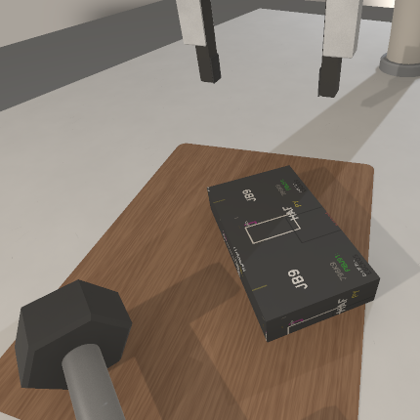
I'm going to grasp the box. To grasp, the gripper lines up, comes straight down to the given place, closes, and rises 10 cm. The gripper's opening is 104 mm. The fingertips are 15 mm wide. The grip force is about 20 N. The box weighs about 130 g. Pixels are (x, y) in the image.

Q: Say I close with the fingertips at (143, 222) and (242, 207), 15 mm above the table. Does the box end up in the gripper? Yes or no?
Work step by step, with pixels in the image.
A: Way in: a finger hits the box at (253, 191).
Answer: No
